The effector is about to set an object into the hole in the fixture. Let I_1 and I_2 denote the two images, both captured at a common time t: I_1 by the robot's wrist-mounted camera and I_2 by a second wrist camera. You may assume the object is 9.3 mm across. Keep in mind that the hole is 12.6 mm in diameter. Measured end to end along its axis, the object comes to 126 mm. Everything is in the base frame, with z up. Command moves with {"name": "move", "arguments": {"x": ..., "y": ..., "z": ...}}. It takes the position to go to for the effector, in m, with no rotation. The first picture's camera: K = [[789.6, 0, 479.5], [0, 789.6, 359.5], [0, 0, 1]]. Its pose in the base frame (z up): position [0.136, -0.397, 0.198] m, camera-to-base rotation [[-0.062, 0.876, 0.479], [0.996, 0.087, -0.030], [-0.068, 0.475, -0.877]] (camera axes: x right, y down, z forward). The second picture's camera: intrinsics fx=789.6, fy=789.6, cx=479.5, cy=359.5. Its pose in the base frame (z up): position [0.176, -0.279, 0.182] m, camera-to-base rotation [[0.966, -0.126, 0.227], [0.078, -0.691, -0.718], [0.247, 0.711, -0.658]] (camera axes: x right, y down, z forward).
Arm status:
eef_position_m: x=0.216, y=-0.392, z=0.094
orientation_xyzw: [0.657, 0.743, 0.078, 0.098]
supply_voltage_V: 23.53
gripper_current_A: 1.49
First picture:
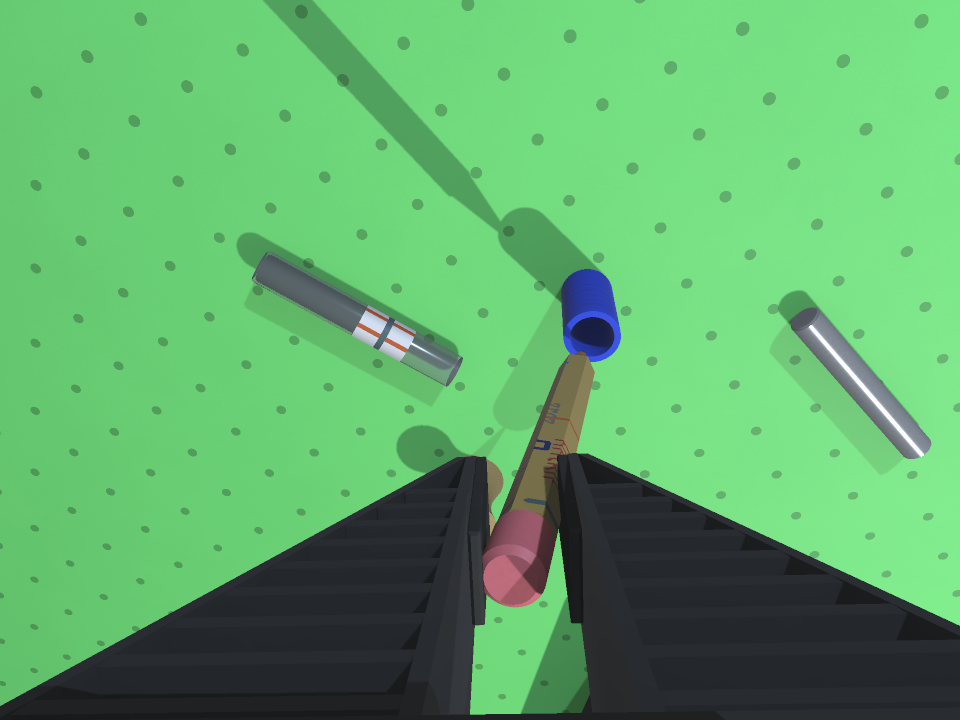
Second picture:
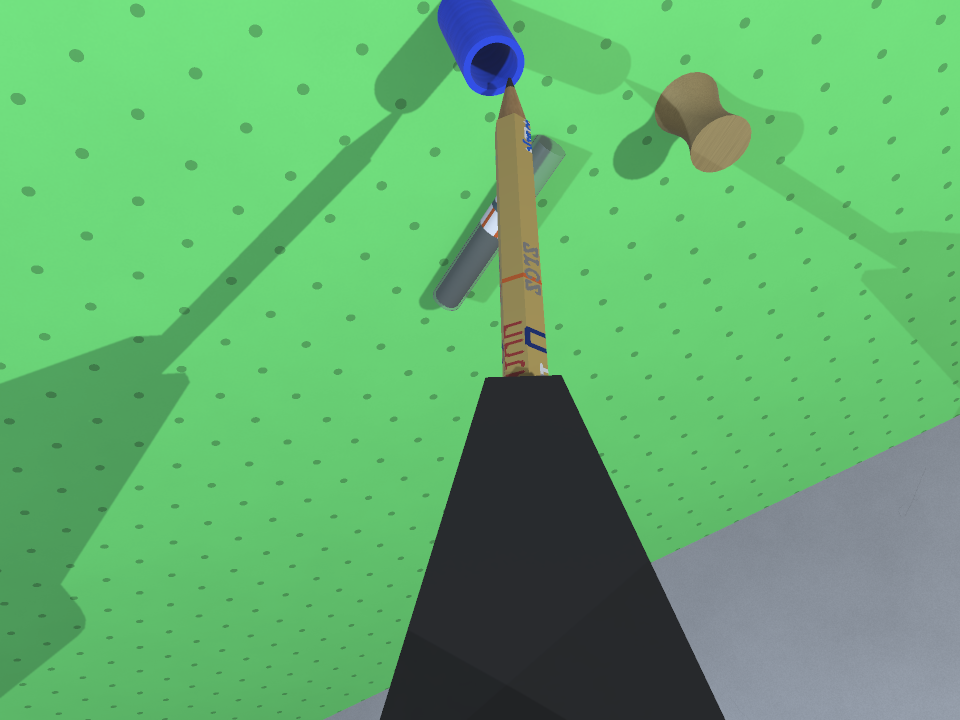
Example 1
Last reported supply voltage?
23.53 V

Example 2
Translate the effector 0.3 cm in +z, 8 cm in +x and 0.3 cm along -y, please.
{"name": "move", "arguments": {"x": 0.296, "y": -0.395, "z": 0.097}}
